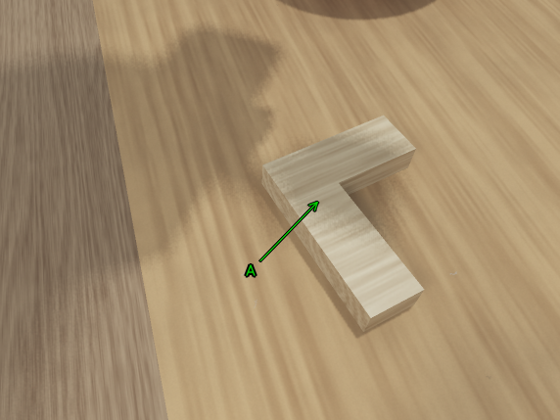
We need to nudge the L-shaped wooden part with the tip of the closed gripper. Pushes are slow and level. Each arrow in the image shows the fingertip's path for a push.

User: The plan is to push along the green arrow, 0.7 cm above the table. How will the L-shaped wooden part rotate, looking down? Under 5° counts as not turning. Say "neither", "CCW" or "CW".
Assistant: CW
